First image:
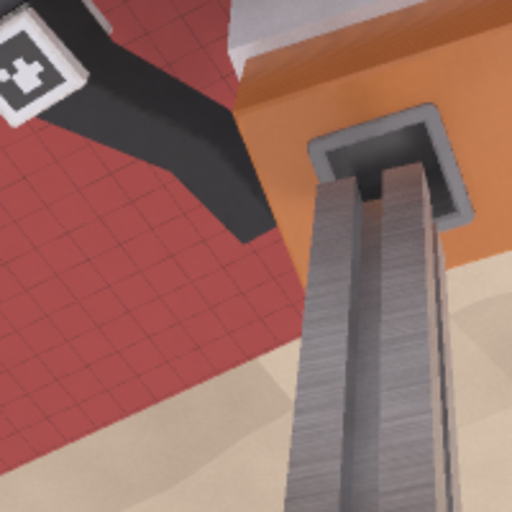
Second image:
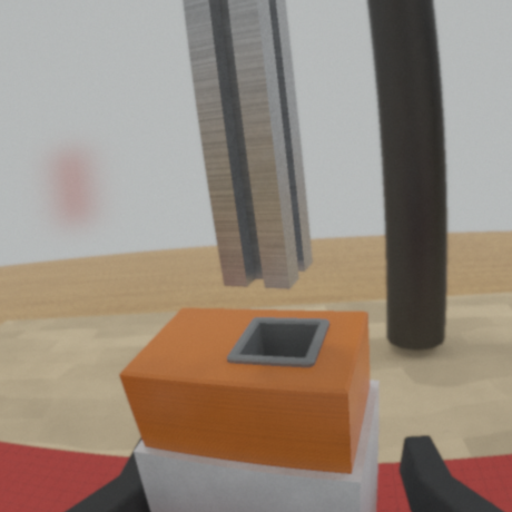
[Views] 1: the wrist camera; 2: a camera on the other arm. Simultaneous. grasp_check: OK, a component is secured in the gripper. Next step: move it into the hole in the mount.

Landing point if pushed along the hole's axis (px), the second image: (279, 343)
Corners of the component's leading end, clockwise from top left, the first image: (316, 184), (421, 161), (444, 255), (342, 277)
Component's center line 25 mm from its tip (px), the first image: (380, 307)
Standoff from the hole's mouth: 18 mm
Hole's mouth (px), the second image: (280, 337)
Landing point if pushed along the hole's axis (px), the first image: (382, 170)
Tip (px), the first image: (381, 220)
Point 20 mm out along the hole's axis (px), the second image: (269, 259)
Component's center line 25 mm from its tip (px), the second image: (255, 160)
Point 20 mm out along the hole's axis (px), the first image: (391, 242)
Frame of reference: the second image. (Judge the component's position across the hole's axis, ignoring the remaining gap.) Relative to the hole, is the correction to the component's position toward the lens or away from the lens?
Away from the lens
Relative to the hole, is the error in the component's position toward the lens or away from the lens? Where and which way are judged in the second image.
Toward the lens
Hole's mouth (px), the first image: (391, 183)
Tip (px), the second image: (269, 273)
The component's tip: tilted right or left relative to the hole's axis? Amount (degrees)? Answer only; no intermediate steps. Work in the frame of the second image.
0°
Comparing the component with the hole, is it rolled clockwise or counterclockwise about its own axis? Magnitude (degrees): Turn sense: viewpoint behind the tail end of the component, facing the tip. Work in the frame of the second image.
6° clockwise
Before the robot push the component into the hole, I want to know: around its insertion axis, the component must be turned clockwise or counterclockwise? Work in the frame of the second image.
Counterclockwise
